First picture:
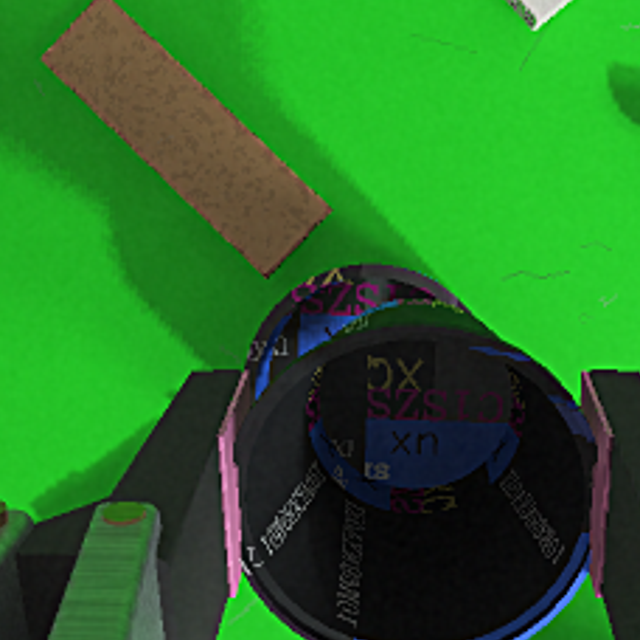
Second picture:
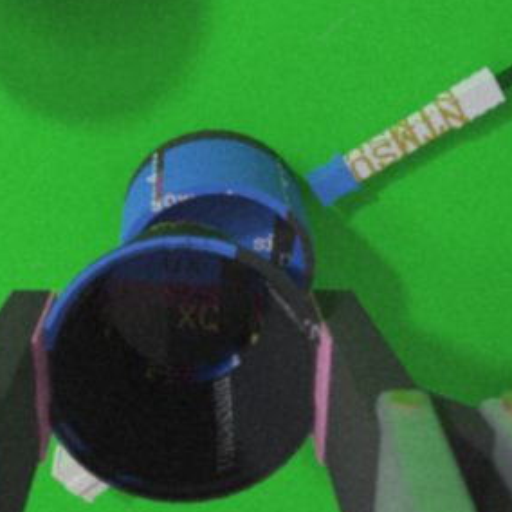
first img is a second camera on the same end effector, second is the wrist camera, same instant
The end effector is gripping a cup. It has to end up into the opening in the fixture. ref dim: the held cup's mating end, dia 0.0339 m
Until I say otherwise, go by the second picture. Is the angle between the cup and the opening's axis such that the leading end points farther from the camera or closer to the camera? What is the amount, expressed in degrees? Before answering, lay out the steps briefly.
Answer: Leading end at [182, 296]
30 mm back along its center line: [182, 351]
If it were straight, that would be at [183, 385]
The difference has a component of 31.1 px closer to the camera
At about 4.17 px/mm, that's 31.1 / 4.17 = 7.5 mm
Its tail end leans asin(7.5 / 30) = 14° that way, so its leading end points farther from the camera
Final answer: farther, 14°
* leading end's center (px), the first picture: [415, 398]
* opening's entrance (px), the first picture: [370, 393]
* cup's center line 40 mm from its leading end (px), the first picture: [415, 504]
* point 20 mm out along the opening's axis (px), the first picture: [364, 407]
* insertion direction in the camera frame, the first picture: [0.01, -0.11, 0.99]
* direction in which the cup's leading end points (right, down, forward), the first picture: [0.00, -0.36, 0.93]
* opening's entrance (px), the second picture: [216, 272]
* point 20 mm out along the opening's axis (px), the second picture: [220, 324]
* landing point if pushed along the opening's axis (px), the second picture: [181, 273]
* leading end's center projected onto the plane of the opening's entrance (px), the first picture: [415, 392]
